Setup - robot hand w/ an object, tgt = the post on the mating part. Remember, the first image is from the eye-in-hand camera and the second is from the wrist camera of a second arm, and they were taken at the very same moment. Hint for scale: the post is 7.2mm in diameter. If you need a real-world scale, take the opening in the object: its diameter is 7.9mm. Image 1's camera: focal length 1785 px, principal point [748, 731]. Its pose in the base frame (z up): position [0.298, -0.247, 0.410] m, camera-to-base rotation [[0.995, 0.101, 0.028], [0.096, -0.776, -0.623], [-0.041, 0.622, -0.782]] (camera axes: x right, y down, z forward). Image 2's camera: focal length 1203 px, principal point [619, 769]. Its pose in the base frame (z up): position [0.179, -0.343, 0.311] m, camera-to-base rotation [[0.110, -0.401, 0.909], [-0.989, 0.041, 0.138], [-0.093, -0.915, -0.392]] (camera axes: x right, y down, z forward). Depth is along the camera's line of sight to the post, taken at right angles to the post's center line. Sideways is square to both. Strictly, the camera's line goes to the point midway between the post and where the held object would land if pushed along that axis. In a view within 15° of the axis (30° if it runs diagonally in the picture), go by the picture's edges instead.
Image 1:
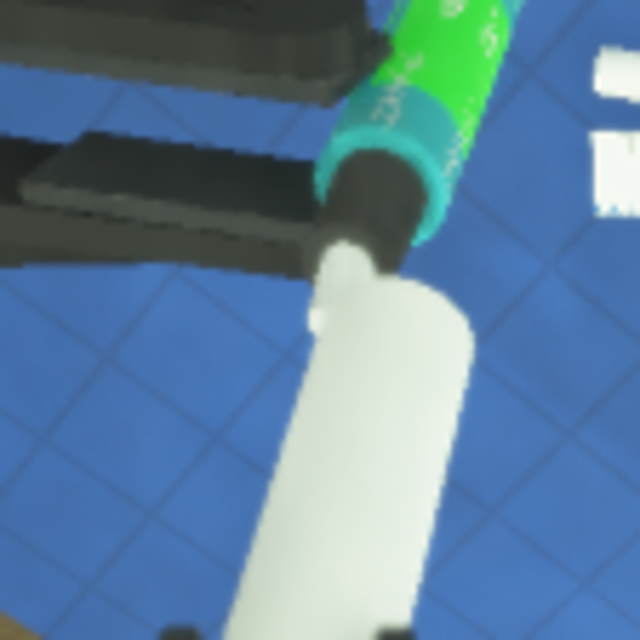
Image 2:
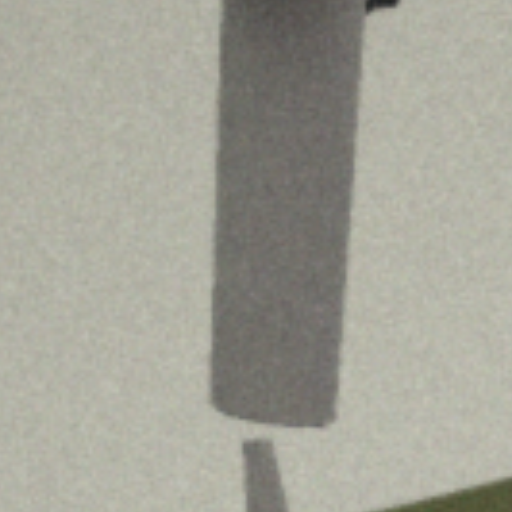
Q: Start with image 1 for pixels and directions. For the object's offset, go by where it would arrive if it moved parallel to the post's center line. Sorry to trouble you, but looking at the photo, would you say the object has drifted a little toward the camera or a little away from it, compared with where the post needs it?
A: toward
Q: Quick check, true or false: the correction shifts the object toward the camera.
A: False
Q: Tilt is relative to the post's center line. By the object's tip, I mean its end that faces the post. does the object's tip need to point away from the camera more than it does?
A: yes
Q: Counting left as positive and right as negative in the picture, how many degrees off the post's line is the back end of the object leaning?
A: -4°
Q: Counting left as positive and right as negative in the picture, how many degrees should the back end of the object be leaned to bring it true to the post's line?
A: 4°
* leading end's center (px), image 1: [399, 332]
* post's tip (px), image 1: [323, 322]
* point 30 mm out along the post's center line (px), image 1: [203, 599]
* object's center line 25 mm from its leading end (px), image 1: [320, 622]
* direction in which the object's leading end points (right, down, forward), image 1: [0.07, -0.81, 0.59]
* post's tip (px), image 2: [257, 439]
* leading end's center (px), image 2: [273, 413]
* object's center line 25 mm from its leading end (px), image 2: [291, 60]
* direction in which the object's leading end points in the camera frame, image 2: [-0.17, 0.89, 0.42]
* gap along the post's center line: 1.3 mm
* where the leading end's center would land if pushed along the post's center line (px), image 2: [275, 429]
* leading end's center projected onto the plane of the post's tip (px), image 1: [403, 322]
